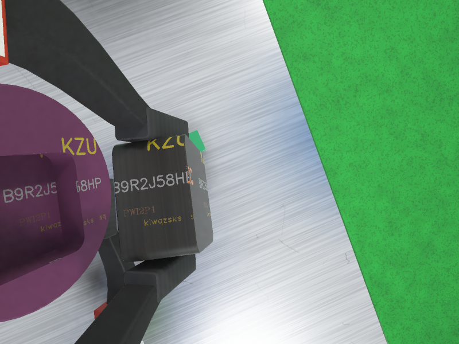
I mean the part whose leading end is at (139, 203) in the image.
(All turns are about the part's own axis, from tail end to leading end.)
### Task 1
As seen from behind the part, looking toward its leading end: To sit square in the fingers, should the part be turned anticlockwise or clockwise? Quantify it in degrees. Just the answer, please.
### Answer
8 degrees anticlockwise
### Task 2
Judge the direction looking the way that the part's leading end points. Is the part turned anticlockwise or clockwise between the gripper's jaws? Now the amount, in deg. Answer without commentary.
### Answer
8 degrees clockwise
